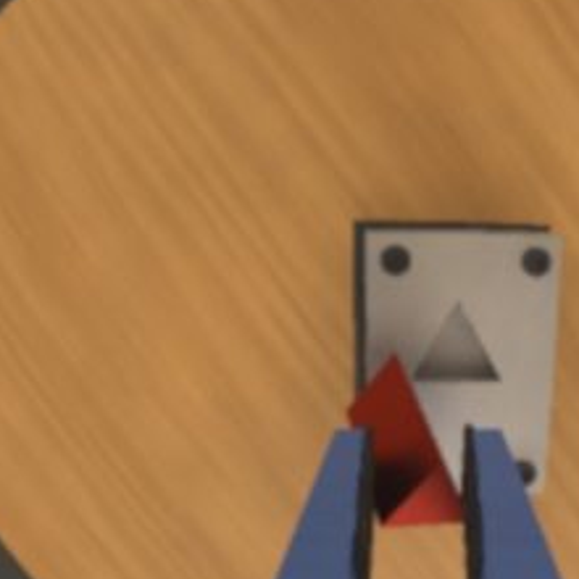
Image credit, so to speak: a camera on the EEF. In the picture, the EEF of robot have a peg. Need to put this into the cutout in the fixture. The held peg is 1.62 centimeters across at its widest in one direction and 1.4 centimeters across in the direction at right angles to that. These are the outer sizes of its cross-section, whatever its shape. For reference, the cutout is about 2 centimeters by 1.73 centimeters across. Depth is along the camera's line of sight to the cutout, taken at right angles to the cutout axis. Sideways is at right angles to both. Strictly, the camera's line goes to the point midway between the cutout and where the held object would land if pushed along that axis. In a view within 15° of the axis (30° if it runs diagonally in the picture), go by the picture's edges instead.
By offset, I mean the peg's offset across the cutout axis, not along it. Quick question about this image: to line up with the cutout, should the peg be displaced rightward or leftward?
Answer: It should be displaced rightward.
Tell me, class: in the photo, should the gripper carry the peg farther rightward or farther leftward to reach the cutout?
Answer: It should carry it farther rightward.
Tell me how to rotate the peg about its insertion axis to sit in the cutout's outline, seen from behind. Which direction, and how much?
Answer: Counterclockwise, 6.1 degrees
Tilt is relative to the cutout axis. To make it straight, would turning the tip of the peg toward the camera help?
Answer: No
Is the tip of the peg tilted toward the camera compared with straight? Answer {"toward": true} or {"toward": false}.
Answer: {"toward": true}
